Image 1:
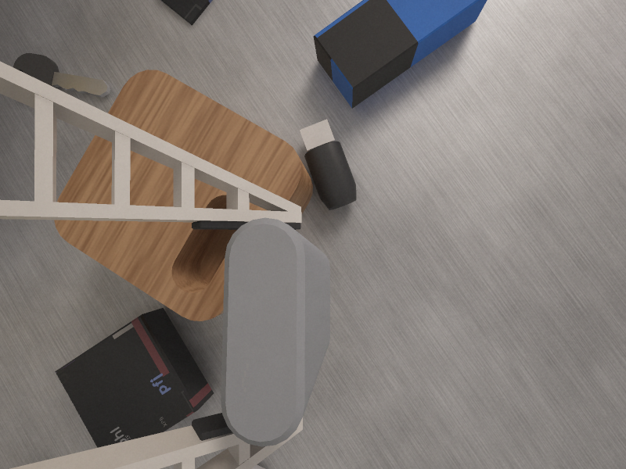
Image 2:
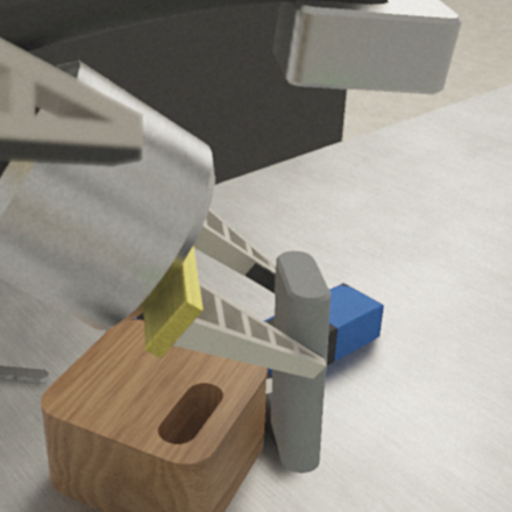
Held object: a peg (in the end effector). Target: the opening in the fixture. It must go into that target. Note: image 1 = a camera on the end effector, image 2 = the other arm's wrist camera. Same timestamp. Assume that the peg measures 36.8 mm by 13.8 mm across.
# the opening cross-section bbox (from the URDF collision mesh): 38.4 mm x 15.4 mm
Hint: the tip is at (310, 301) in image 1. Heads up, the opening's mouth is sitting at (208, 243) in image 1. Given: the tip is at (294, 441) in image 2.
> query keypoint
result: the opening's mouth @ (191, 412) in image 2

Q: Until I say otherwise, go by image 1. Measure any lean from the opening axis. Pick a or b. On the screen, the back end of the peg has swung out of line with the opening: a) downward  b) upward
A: b
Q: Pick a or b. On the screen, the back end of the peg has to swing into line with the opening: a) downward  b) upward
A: a
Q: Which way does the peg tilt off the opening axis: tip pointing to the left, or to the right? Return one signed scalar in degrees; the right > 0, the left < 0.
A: 0.5
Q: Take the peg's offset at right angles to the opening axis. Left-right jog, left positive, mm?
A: 36.9 mm
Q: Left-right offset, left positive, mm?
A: -36.9 mm
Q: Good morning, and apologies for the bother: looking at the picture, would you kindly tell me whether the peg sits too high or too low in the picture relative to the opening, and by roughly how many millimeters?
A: Too low, by 19.8 mm
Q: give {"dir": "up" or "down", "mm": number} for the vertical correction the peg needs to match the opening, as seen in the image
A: {"dir": "up", "mm": 19.8}
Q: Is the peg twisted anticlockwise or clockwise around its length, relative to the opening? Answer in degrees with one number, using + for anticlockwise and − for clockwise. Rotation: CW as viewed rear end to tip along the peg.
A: 31.1
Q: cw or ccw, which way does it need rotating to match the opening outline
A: cw
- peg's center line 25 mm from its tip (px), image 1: (300, 307)
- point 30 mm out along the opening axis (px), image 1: (169, 242)
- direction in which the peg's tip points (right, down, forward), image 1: [0.10, 0.11, 0.99]
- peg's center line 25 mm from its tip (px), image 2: (296, 385)
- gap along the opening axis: 1.3 mm
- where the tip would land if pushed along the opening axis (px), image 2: (294, 444)
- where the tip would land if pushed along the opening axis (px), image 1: (310, 300)
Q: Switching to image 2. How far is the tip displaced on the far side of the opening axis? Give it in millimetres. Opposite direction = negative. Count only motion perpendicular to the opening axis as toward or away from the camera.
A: -14.3
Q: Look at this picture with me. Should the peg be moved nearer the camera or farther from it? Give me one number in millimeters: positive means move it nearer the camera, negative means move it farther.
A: -14.3 mm
